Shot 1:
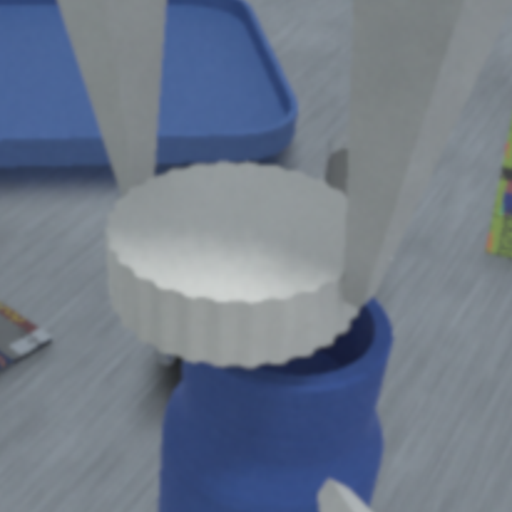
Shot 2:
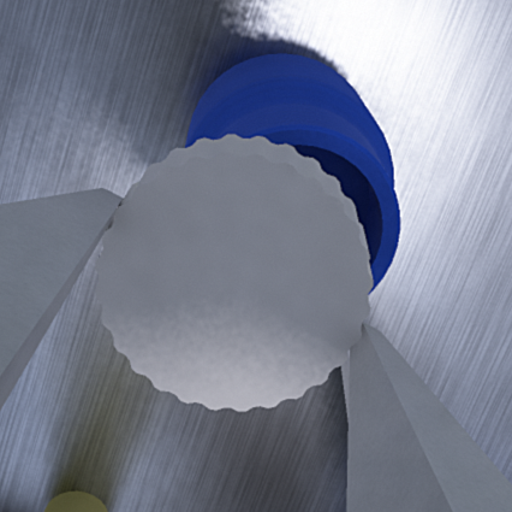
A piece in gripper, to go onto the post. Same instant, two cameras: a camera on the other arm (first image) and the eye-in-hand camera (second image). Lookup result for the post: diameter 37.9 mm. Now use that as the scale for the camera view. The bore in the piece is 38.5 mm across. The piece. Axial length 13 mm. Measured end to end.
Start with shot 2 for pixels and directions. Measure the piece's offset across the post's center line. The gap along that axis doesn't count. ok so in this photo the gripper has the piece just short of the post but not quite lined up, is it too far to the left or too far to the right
too far to the left

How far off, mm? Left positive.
10.6 mm

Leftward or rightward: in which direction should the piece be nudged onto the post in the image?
Rightward

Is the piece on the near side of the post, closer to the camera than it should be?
No

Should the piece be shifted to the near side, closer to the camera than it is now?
Yes

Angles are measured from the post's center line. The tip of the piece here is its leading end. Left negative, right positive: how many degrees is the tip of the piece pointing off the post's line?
3°
